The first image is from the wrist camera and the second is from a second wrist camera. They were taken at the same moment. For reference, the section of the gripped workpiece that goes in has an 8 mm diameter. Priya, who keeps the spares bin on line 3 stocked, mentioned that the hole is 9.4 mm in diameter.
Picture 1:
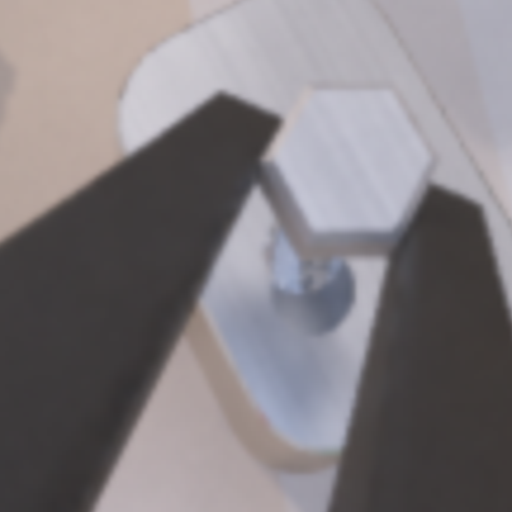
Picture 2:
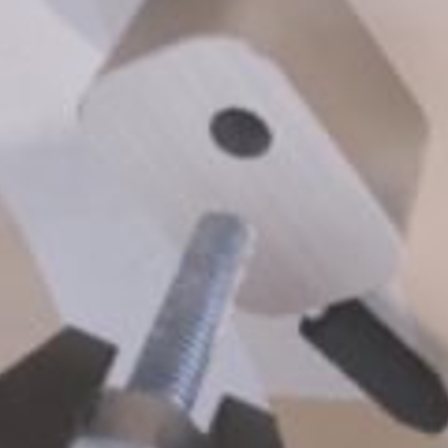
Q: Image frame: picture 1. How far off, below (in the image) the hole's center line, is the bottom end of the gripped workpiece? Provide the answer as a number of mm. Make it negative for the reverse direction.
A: -0.3

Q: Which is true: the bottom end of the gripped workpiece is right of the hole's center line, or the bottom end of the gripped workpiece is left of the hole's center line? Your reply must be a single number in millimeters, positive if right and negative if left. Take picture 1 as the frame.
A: -3.5

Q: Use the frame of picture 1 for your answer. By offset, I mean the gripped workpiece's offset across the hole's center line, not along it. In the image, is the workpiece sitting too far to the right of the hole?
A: No

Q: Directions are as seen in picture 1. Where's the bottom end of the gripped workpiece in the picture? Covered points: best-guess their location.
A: (301, 252)

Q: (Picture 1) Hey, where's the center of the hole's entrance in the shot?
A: (314, 291)

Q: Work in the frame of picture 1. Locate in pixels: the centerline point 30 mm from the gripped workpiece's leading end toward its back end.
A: (341, 181)

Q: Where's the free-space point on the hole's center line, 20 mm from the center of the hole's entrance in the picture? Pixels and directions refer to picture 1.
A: (337, 255)

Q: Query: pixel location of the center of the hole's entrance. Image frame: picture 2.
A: (240, 133)

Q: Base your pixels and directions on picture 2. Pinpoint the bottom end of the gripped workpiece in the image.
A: (226, 231)

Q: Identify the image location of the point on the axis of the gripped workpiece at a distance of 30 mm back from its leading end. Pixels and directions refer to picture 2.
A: (147, 426)

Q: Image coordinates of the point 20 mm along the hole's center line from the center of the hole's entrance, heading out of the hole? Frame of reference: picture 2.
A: (197, 230)

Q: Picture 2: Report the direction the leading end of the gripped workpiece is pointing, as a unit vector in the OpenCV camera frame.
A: [0.23, -0.53, 0.82]

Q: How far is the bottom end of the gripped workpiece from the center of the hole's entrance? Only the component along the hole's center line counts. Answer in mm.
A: 19.0 mm

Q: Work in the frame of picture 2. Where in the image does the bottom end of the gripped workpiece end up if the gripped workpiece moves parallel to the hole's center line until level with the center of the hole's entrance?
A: (264, 138)

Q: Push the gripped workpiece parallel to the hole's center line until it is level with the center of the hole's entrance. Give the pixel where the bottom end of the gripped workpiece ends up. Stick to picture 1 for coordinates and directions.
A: (282, 286)

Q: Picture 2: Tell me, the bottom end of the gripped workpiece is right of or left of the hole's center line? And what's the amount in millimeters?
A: right, 3.4 mm

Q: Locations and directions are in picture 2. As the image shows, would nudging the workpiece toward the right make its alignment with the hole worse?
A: Yes
